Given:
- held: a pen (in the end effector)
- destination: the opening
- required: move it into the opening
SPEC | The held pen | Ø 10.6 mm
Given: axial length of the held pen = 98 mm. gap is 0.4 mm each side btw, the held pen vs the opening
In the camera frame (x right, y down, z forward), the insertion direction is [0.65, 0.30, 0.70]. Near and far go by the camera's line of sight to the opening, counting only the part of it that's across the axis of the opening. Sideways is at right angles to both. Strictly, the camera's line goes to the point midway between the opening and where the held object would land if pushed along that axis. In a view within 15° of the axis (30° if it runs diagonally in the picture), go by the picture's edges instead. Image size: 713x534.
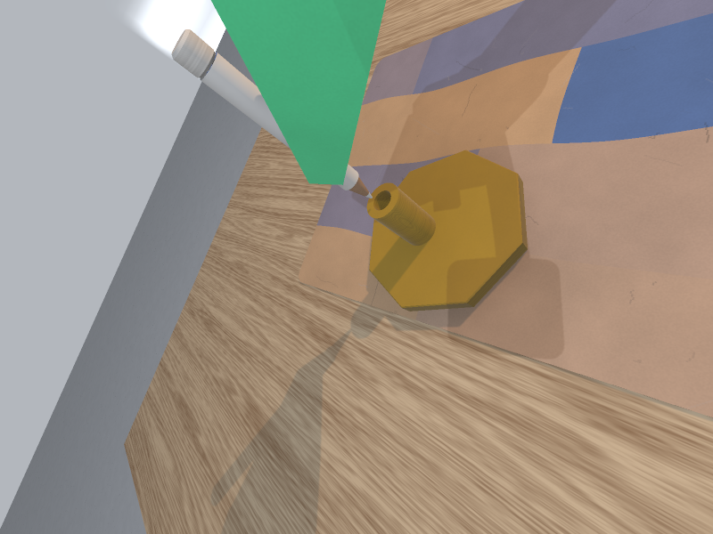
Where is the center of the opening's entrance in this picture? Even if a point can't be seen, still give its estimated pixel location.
[382, 200]
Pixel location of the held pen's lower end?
[371, 197]
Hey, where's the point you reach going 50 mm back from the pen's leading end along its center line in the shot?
[297, 137]
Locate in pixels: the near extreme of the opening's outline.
[387, 204]
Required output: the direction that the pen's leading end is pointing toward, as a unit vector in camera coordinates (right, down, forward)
[0.64, 0.34, 0.68]
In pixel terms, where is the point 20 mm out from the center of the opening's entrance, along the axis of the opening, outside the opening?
[357, 181]
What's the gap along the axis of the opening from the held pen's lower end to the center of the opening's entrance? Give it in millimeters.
3.9 mm
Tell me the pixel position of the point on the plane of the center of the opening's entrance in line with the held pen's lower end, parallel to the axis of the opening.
[376, 201]
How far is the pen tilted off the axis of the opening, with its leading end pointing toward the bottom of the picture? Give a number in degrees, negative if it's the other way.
+1
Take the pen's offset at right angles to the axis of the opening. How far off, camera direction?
3.5 mm too far from the camera.
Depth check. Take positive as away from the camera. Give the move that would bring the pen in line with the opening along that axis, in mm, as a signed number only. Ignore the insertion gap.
-3.5
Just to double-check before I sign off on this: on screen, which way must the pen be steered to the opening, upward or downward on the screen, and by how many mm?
Upward, 2.1 mm
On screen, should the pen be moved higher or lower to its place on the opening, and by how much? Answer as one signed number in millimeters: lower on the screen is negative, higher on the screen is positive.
+2.1 mm
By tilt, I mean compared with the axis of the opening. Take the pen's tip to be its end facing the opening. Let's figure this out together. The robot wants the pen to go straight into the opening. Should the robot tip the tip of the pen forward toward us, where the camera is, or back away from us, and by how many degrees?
Back away from us, 2 degrees.
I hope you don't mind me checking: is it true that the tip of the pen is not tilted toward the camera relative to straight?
No
